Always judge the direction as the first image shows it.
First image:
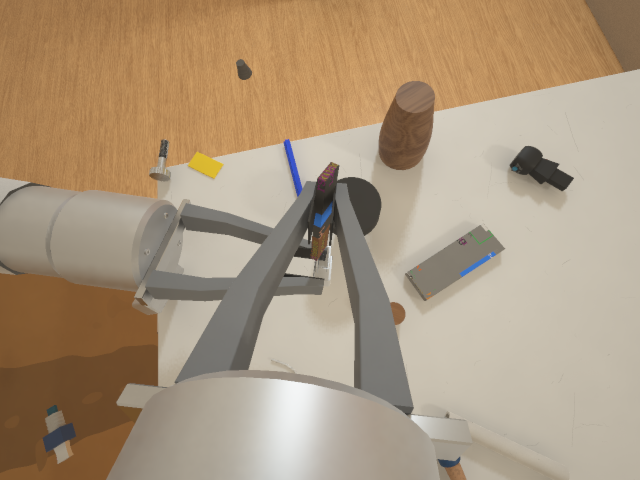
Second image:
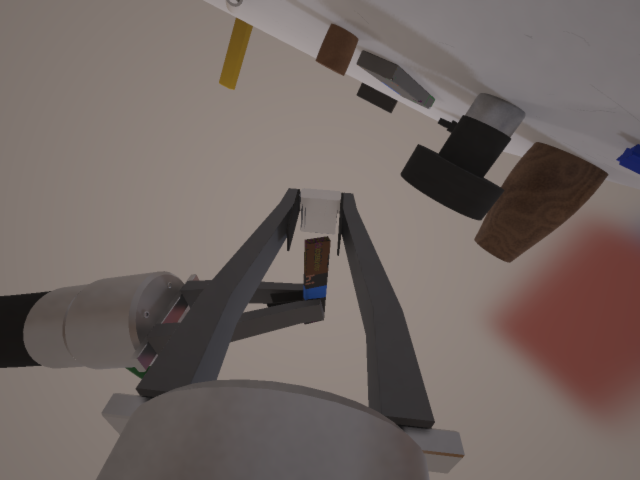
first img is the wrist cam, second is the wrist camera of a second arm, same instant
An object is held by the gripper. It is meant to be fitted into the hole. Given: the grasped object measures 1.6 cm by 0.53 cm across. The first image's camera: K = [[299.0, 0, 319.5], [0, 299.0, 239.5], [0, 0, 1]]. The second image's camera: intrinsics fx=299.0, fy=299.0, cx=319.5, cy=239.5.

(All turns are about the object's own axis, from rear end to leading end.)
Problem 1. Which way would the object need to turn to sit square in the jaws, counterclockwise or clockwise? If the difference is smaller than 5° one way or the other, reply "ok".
counterclockwise
